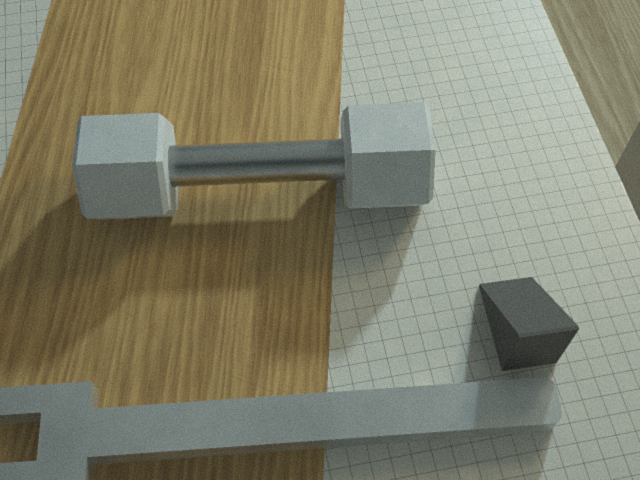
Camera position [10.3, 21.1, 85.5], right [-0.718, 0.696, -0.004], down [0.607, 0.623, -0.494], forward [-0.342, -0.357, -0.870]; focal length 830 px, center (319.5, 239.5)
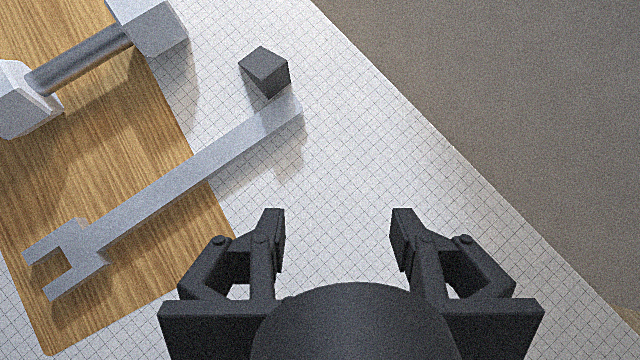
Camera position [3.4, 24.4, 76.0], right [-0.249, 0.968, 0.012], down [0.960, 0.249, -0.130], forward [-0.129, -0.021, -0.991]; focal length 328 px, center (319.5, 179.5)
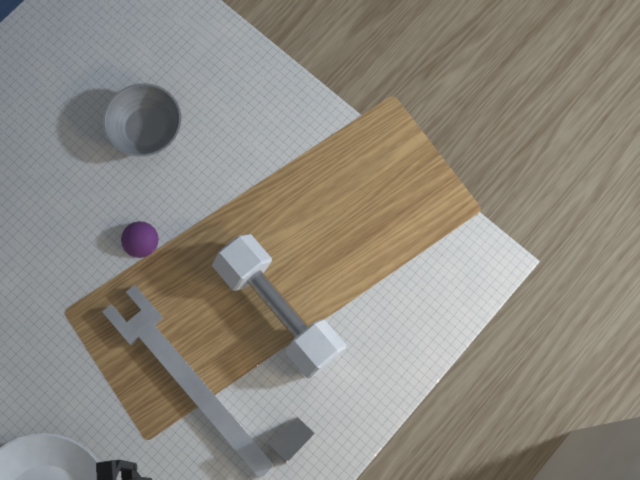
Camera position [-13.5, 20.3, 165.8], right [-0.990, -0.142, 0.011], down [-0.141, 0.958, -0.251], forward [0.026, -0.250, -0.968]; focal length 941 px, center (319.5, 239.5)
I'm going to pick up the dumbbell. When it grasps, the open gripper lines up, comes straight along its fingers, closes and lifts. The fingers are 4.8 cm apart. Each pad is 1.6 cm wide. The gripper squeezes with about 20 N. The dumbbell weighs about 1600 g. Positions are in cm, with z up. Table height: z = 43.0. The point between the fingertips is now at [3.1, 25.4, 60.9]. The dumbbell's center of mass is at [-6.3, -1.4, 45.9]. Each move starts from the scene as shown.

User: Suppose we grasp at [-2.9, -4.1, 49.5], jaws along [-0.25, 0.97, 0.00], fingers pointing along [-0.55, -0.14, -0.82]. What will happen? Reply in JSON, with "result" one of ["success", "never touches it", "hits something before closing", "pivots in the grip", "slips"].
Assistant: {"result": "never touches it"}

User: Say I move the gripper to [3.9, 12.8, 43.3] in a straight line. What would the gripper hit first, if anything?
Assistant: The wrench

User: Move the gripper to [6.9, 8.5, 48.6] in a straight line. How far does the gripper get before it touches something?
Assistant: All the way

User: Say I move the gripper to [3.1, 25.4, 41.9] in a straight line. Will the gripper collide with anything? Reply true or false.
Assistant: true
